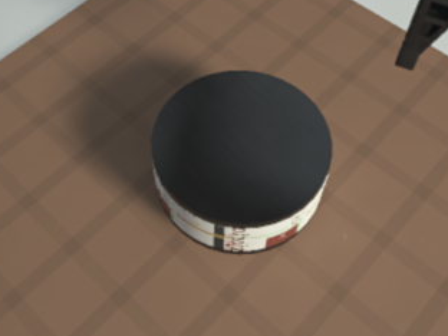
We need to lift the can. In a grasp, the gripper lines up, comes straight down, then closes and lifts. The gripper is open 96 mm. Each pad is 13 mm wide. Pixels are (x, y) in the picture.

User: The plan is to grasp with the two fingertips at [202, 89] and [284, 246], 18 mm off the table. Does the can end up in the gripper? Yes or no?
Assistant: Yes
